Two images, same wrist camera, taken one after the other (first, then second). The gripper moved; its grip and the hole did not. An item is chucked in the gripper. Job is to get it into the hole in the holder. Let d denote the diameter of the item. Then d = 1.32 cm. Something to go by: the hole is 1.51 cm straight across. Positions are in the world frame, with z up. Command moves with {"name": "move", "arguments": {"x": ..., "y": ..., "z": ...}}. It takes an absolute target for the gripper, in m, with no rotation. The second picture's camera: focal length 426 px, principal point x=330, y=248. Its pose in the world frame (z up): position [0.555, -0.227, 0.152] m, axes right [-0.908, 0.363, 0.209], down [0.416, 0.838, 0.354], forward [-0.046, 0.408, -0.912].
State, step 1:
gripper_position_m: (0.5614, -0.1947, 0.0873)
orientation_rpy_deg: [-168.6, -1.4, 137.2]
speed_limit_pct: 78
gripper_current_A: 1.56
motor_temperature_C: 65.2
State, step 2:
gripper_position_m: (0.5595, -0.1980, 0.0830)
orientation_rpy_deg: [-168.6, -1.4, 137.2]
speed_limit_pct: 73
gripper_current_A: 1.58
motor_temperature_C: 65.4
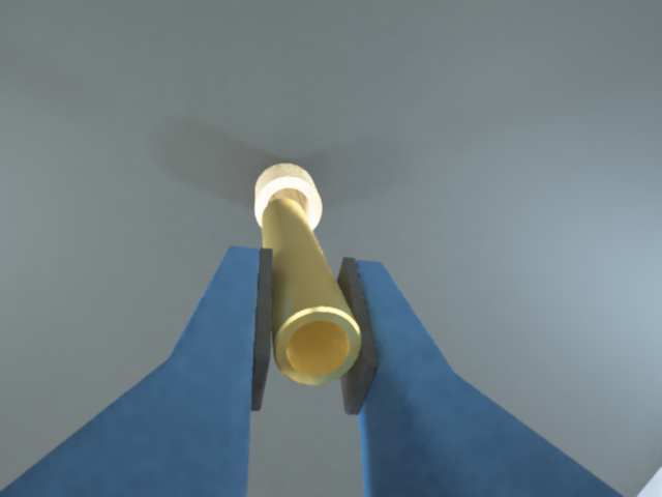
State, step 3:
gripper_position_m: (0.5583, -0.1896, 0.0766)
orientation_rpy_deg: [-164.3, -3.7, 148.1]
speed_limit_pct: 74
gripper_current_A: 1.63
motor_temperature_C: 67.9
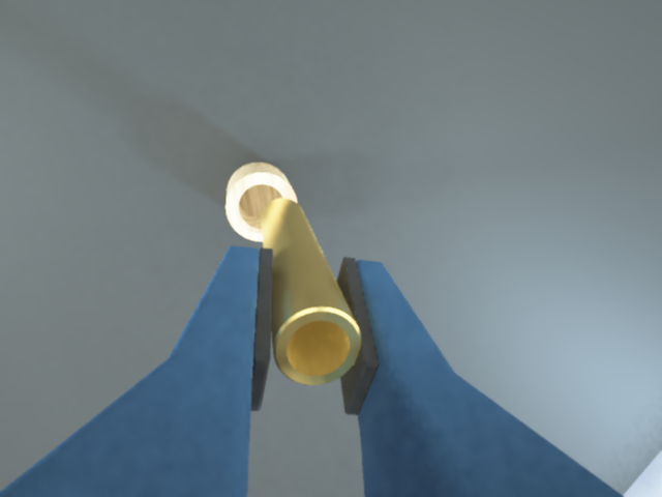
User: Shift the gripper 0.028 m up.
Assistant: {"name": "move", "arguments": {"x": 0.5583, "y": -0.1896, "z": 0.1046}}
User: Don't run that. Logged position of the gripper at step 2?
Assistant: (0.5595, -0.1980, 0.0830)
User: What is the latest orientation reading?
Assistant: [-164.3, -3.7, 148.1]
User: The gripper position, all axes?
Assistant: (0.5583, -0.1896, 0.0766)
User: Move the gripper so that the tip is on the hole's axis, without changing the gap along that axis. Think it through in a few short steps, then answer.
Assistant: Now at (0.5583, -0.1896, 0.0766)
Move by (0.0046, -0.0032, 0.0000)
x: 0.5583 + 0.0046 = 0.5629
y: -0.1896 - 0.0032 = -0.1928
z: 0.0766 + 0.0000 = 0.0766
=> {"name": "move", "arguments": {"x": 0.5629, "y": -0.1928, "z": 0.0766}}
